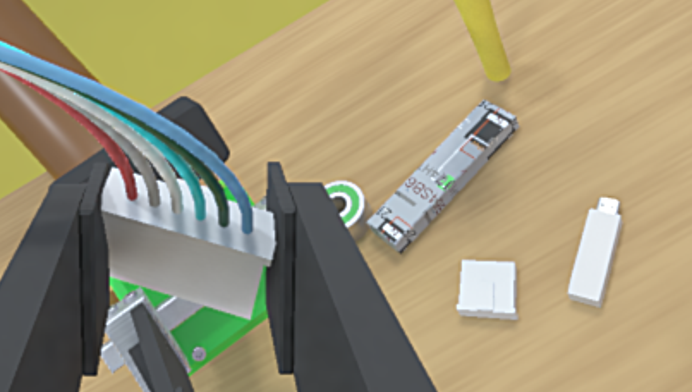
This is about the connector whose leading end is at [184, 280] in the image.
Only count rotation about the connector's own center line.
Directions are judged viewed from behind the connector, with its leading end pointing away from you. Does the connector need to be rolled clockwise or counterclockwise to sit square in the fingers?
counterclockwise
